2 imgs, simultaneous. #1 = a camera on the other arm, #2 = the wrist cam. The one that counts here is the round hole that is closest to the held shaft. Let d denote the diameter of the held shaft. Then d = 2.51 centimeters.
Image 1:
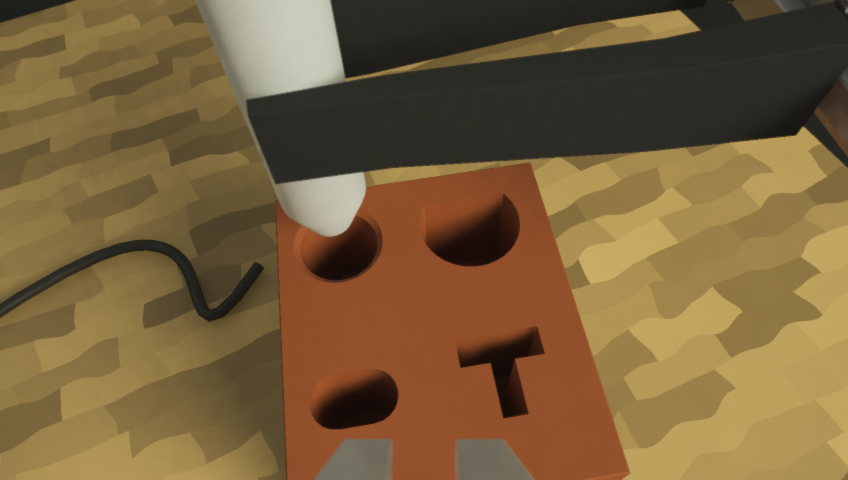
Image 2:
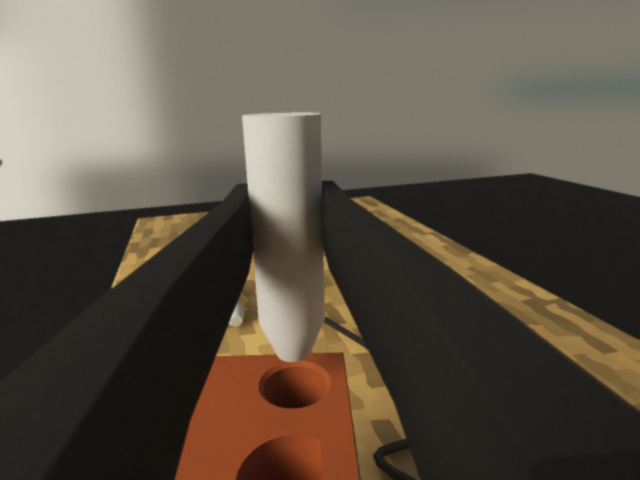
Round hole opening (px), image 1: [338, 242]
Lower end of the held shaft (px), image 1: [330, 218]
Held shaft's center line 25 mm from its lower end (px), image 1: [315, 168]
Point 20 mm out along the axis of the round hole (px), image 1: [328, 208]
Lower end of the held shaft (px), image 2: [293, 351]
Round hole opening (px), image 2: [294, 382]
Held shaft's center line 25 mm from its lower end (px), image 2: [290, 294]
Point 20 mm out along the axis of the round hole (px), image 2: [292, 340]
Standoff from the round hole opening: 14.7 mm
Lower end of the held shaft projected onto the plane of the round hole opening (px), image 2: [295, 382]
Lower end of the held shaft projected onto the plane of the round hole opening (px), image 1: [338, 242]
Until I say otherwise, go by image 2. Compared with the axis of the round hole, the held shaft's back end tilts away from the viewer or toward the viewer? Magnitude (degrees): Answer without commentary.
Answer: 0 degrees
